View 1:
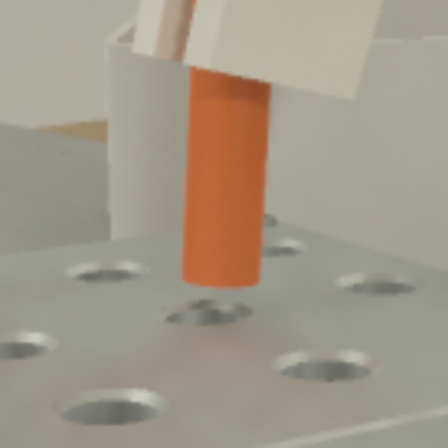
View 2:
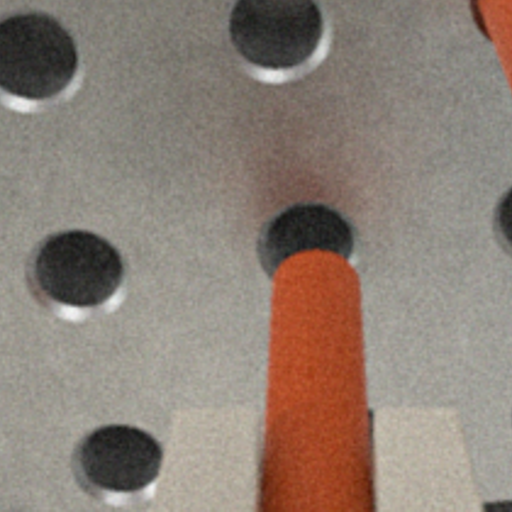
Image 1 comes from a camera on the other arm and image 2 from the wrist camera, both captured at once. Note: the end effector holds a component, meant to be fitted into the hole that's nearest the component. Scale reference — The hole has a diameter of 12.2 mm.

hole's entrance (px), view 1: [204, 312]
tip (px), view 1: [220, 279]
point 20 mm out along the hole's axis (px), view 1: [202, 179]
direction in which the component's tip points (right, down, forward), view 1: [-0.03, 0.96, 0.29]
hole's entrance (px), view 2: [309, 248]
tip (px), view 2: [316, 287]
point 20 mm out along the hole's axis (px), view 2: [308, 341]
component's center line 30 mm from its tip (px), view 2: [316, 466]
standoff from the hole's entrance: 5 mm
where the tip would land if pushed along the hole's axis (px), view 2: [316, 267]
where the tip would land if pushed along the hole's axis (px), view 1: [220, 308]

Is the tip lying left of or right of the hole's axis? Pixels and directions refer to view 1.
right

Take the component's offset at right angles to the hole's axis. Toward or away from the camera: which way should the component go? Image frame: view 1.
Toward the camera

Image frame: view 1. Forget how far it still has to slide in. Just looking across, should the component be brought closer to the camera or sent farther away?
closer

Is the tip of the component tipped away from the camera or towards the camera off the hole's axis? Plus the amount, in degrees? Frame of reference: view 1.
towards, 2°

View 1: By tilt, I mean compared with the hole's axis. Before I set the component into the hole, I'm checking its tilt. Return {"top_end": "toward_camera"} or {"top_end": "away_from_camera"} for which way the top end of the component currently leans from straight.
{"top_end": "away_from_camera"}

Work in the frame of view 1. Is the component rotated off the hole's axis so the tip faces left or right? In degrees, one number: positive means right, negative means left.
-3

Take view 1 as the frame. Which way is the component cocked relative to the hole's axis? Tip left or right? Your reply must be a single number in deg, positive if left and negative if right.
3

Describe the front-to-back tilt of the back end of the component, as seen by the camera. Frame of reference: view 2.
Leaning away from the camera
